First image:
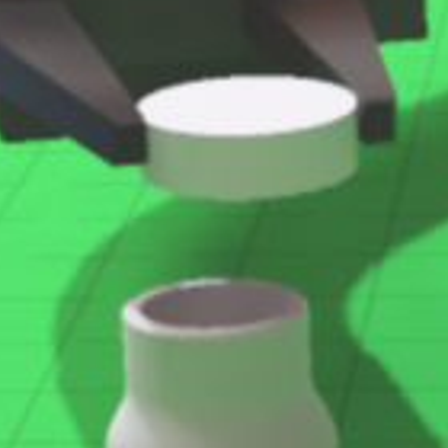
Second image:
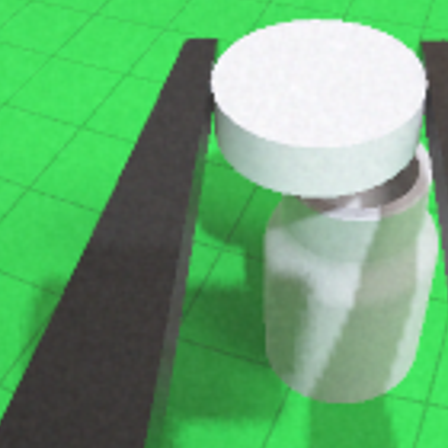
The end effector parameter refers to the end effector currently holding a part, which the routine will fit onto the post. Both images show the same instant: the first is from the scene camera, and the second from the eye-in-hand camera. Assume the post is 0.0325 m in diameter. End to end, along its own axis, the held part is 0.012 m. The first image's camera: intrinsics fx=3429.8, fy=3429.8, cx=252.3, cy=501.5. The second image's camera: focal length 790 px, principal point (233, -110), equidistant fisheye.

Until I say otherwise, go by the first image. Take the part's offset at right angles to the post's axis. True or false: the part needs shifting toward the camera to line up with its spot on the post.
True

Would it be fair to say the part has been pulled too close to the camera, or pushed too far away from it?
pushed

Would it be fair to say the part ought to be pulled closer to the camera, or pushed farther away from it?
pulled

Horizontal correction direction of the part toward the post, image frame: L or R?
L

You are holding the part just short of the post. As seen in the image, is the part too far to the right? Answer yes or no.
Yes
